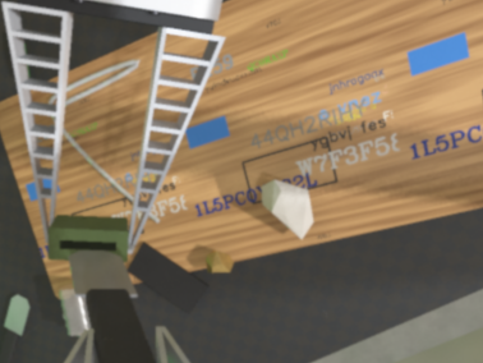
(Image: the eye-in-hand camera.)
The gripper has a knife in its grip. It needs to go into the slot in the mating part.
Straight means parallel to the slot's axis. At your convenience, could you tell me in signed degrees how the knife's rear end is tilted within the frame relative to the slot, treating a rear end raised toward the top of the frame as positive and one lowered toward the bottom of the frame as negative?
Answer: -7°

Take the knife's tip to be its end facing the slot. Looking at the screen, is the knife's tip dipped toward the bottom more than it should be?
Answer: No

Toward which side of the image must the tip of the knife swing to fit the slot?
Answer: Right

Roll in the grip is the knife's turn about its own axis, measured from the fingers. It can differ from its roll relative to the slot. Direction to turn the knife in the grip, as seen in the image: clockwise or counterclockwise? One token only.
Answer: counterclockwise

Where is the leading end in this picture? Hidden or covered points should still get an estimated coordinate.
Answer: (93, 251)

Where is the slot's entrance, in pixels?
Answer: (88, 245)

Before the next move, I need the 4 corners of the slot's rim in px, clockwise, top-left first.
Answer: (59, 240), (116, 242), (116, 251), (59, 248)

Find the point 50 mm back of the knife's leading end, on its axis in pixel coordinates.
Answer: (106, 296)

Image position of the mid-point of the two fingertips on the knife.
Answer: (125, 335)

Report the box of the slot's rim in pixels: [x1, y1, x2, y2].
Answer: [59, 240, 116, 251]

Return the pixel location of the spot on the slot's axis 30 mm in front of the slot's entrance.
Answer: (84, 261)

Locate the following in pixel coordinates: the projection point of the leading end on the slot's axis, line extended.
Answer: (86, 250)

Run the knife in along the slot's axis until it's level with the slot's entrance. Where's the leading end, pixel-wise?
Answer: (94, 246)

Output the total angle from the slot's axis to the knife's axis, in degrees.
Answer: 12 degrees
